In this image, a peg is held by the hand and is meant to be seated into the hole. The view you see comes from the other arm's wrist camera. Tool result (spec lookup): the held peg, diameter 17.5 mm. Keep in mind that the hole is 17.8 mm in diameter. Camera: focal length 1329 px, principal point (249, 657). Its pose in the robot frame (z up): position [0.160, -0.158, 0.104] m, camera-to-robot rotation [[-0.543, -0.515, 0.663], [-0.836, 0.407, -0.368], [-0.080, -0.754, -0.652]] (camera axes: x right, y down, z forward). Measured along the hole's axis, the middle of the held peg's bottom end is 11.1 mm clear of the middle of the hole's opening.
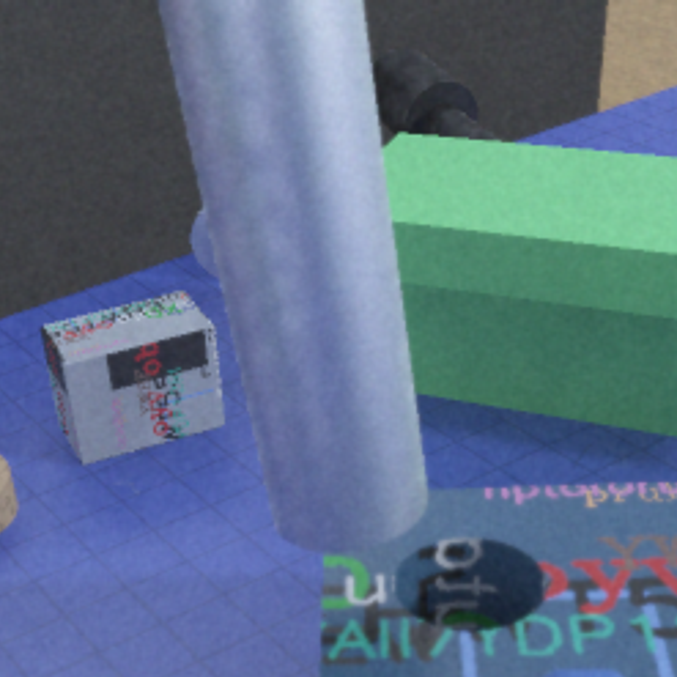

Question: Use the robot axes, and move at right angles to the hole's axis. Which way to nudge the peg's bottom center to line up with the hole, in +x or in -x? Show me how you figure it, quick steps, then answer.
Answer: Move right ≈ 13.6 mm, along [-0.62, -0.79, 0.00]
Move away from the camera ≈ 0.3 mm, along [0.79, -0.62, 0.00]
x: 13.6 × -0.62 + 0.3 × 0.79 = -8.2 mm
So: -x
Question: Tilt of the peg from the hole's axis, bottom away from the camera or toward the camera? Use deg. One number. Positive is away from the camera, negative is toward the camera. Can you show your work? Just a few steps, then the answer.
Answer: If it were straight, the peg would be seen about 55° from end-on
It's seen about 57° from end-on
Its top leans 57 - 55 = 2° away from the camera, so its bottom points toward the camera
So: -2
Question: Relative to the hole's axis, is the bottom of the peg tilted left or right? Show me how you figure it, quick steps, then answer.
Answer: Bottom at (350, 506)
50 mm back along its center line: (267, 38)
If it were straight, that would be at (332, 34)
The difference has a component of 66.4 px left
At about 11.31 px/mm, that's 66.4 / 11.31 = 5.9 mm
Its top leans asin(5.9 / 50) = 7° that way, so its bottom points right
So: Right
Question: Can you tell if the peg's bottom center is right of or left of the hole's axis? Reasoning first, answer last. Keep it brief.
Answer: Bottom at (350, 506), hole at (469, 582)
Gap along the axis ≈ 11.1 mm
Pushed straight in, it lands at (353, 585)
Its miss has a component of 116.7 px left
Scale that way ≈ 8.61 px/mm
Offset = 116.7 / 8.61 = 13.6 mm
So: Left
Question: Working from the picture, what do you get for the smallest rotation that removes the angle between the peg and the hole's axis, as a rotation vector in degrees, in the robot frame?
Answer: [5, -5, 0]
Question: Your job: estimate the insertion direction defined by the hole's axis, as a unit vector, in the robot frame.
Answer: [0.00, 0.00, -1.00]
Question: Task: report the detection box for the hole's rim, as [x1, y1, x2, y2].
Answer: [393, 538, 547, 631]
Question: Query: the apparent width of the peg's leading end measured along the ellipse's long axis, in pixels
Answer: 156 px
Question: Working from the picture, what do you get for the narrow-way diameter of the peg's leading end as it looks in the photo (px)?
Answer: 84 px
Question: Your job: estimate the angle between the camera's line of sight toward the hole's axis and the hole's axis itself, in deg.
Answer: 52°
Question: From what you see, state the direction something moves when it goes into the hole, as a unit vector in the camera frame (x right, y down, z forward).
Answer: [0.08, 0.75, 0.65]
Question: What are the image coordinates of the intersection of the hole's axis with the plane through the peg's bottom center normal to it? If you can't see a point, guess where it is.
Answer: (472, 503)
